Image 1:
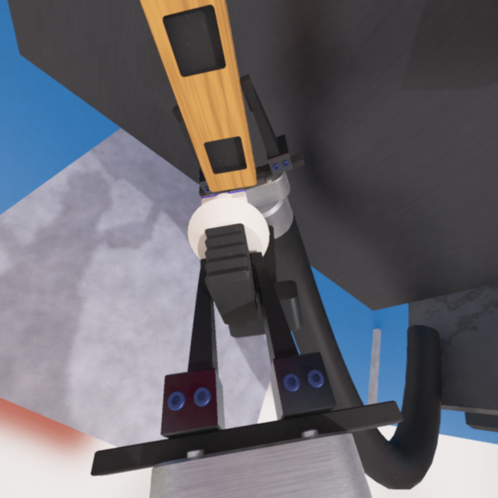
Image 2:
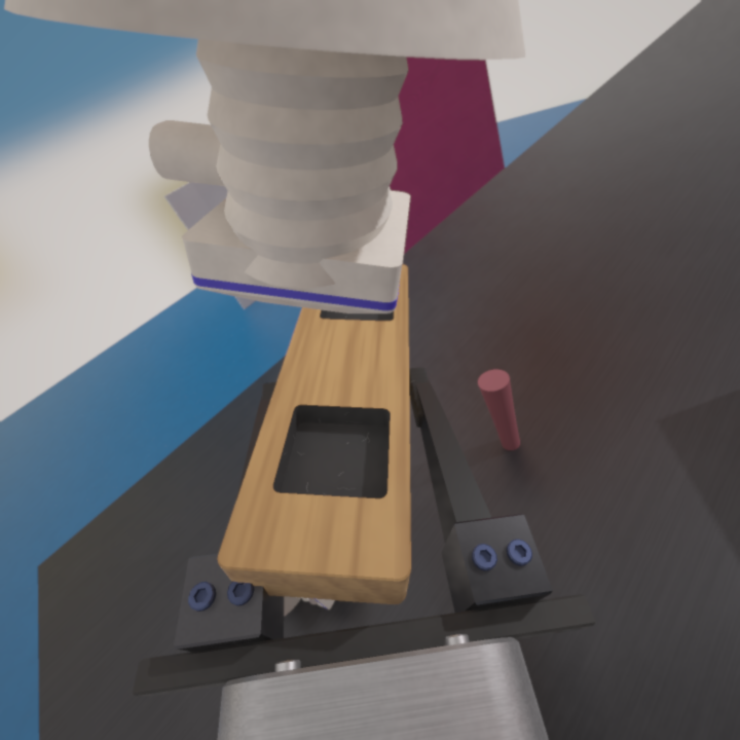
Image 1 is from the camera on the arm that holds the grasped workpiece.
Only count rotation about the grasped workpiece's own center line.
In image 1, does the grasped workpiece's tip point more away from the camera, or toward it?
away
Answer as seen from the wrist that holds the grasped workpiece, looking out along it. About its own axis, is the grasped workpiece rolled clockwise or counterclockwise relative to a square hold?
counterclockwise
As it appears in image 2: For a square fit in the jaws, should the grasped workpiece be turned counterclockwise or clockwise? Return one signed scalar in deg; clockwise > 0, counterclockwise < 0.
6
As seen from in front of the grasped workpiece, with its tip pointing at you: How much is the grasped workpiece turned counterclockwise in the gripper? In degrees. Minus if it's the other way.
-6
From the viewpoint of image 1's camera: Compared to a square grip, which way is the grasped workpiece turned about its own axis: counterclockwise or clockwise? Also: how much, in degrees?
counterclockwise, 6°
